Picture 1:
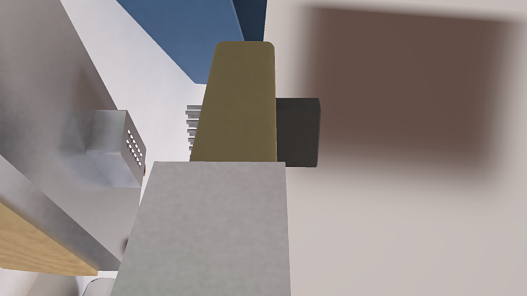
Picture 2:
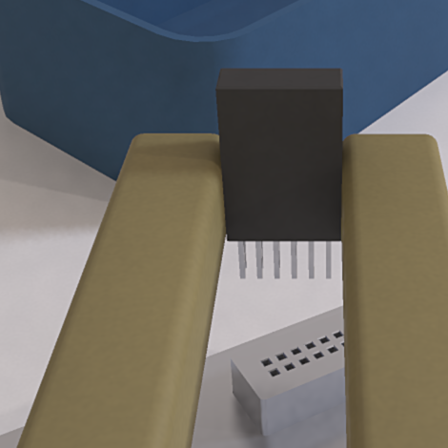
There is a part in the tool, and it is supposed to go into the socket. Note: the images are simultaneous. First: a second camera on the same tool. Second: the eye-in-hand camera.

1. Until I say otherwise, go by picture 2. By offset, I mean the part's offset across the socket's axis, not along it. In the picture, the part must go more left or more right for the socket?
More right

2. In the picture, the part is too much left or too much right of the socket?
Too much left

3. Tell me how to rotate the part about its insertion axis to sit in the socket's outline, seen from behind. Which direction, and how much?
Counterclockwise, 31 degrees

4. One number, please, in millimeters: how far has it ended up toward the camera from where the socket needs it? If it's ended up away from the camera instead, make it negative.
-3.7 mm

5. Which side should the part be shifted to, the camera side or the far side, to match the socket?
The camera side, 3.7 mm.

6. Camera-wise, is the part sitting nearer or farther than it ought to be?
farther
